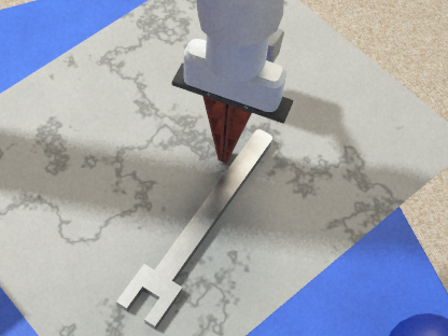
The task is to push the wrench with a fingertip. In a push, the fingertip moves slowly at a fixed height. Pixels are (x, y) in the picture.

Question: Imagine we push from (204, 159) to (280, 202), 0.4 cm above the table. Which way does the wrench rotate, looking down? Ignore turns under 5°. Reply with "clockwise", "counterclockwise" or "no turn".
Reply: clockwise
